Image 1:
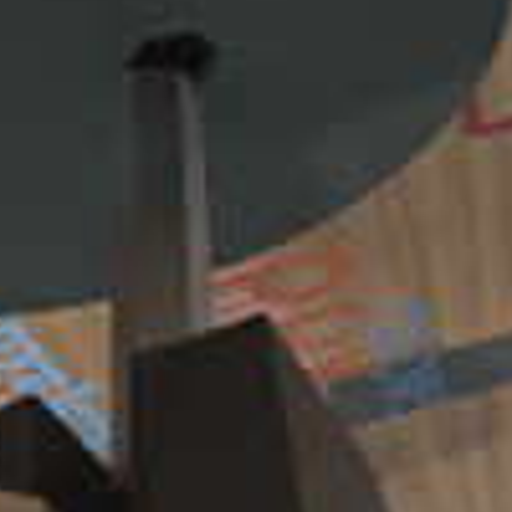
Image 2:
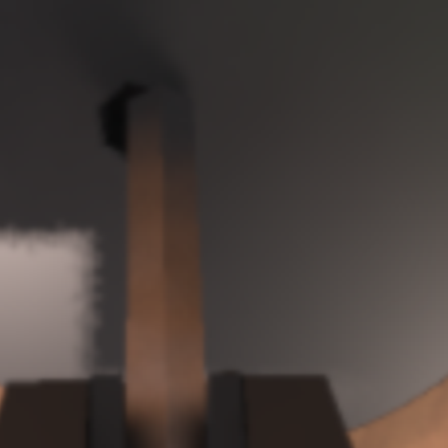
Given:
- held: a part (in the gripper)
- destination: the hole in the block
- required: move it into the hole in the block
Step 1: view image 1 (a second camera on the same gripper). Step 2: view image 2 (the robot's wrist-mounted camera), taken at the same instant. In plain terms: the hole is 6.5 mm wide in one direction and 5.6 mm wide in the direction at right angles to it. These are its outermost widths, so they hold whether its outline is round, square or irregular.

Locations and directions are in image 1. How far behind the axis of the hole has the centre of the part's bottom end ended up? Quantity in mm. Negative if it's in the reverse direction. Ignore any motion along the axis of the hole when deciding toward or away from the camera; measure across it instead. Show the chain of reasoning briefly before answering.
Image 1: tip at (155, 95), hole at (173, 63)
Image 2: tip at (161, 113), hole at (134, 124)
Let g be the gap along the axis, d the offset away from image 1's camera, and s the offset to the right in image 1
s ≈ -1.7 mm
In image 1 it looks 1.9 mm out along the axis: 0.8 g + 0.59 d + 0.01 s = 1.9
In image 2 it looks -1.2 mm out along the axis: 0.34 g - 0.93 d - 0.14 s = -1.2
Solving: g = 1.0 mm, d = 1.9 mm
So: 1.9
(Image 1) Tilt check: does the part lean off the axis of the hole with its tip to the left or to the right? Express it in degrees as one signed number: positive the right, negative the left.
7
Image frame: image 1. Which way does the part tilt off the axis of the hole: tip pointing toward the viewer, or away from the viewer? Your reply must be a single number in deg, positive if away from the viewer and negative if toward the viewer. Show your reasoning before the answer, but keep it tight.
If it were straight, the part would be seen about 55° from end-on
It's seen about 39° from end-on
Its rear end leans 55 - 39 = 16° toward the viewer, so its tip points away from the viewer
So: 16
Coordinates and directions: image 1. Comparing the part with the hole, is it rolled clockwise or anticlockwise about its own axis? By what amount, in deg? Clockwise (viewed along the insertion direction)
6° clockwise
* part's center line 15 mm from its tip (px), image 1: (160, 247)
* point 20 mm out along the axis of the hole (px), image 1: (239, 317)
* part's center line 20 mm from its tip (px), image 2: (164, 290)
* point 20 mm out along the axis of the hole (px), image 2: (121, 227)
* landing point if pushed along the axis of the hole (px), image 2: (161, 109)
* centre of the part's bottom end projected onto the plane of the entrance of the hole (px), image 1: (152, 84)
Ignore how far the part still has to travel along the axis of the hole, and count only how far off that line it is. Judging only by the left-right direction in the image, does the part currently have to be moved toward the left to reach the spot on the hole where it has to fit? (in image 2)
Yes
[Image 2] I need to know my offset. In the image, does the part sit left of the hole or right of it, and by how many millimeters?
Right of it, 2.1 mm
